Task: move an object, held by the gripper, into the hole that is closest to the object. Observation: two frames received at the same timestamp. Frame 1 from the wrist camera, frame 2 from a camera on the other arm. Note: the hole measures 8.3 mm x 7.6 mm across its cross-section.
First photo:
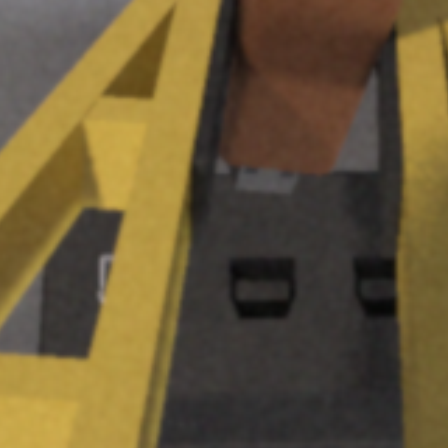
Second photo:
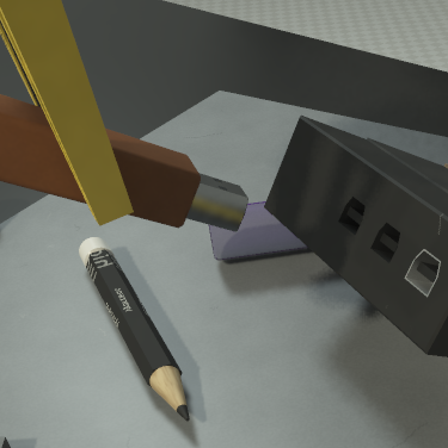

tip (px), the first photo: (265, 157)
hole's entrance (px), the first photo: (262, 288)
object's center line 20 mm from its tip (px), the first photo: (289, 78)
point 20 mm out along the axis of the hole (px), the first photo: (260, 236)
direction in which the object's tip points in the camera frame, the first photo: [-0.10, 0.53, 0.84]
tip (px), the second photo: (238, 207)
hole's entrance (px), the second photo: (386, 241)
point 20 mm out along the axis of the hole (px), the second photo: (323, 225)
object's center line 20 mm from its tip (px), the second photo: (146, 180)
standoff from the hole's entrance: 42 mm
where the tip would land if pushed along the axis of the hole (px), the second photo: (382, 244)
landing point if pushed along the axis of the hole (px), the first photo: (268, 279)
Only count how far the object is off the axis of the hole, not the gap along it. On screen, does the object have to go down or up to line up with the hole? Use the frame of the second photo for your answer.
Up
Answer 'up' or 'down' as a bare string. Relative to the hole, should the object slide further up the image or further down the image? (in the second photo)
up
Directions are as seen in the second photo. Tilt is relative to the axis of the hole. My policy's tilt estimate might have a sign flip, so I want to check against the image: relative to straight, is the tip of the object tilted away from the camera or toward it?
The tip is tilted toward the camera.
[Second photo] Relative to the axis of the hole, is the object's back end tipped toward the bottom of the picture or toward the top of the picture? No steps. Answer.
up
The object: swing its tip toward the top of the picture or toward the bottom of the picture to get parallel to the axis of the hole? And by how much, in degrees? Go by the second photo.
2° up
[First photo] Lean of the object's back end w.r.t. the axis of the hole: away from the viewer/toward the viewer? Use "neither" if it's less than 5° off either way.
neither
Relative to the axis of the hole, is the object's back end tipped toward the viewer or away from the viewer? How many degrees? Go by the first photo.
0°
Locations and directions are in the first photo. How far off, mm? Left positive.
-1 mm
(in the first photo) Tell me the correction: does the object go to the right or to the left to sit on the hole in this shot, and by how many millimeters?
To the left, 1 millimeter
